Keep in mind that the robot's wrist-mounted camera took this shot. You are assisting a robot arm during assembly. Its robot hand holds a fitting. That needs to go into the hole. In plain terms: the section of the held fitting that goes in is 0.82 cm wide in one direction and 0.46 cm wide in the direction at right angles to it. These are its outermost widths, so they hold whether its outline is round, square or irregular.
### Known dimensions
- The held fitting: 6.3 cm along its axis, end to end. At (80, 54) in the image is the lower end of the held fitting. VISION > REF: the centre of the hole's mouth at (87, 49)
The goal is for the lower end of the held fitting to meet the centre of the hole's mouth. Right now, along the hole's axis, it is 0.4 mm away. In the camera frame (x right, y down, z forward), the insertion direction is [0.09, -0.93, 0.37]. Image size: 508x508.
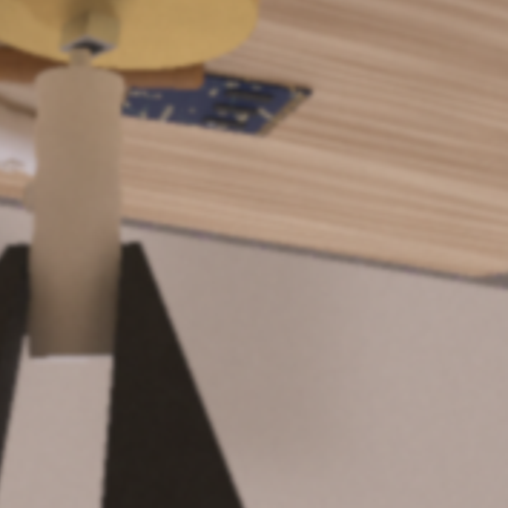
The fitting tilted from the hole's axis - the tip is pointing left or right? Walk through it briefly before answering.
Tip at (80, 54)
50 mm back along its center line: (75, 287)
If it were straight, that would be at (48, 285)
The difference has a component of 26.9 px right
At about 5.02 px/mm, that's 26.9 / 5.02 = 5.4 mm
Its rear end leans asin(5.4 / 50) = 6° that way, so its tip points left
Answer: Left
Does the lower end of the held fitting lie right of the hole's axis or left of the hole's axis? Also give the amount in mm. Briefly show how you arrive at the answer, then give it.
Tip at (80, 54), hole at (87, 49)
Gap along the axis ≈ 0.4 mm
Pushed straight in, it lands at (80, 52)
Its miss has a component of 6.4 px left
Scale that way ≈ 4.58 px/mm
Offset = 6.4 / 4.58 = 1.4 mm
Answer: Left, 1.4 mm
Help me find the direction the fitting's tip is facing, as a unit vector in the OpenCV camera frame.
[-0.01, -0.94, 0.34]
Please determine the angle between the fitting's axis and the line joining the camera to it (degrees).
69°
